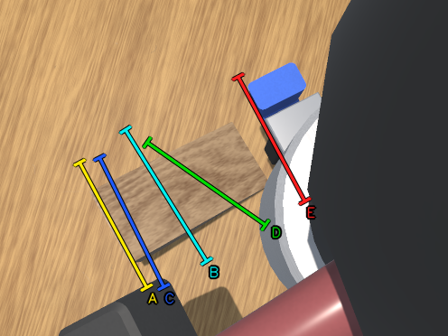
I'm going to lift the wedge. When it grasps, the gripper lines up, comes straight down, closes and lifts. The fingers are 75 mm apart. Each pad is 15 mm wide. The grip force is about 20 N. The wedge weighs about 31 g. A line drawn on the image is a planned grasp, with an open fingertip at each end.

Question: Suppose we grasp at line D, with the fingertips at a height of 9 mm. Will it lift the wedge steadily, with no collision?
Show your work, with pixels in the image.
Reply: Open fingertips: (147, 142) and (265, 225)
Way in: clear.
The fingers overlap it by 10 mm from their tips.
They meet a corner or a slope.
That's too steep for friction to hold.
Answer: No
